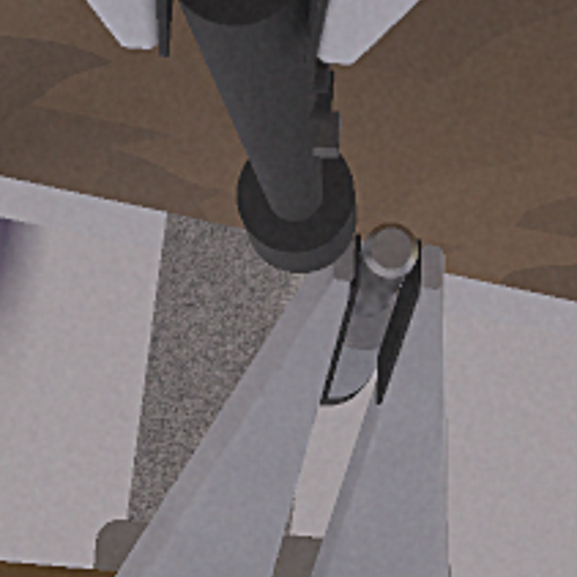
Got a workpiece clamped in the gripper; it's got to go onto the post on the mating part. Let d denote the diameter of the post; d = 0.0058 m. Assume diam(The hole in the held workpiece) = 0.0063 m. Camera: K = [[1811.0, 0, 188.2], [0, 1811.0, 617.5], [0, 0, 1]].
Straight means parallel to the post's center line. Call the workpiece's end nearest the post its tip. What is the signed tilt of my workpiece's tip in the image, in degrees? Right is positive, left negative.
6.3°
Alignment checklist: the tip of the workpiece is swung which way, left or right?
right
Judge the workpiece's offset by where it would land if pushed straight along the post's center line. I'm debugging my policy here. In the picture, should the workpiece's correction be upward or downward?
Downward
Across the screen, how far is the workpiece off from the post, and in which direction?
9.5 mm to the left
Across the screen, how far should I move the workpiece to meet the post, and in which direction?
9.5 mm to the right
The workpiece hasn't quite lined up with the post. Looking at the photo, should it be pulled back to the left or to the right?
It should be pulled back to the right.
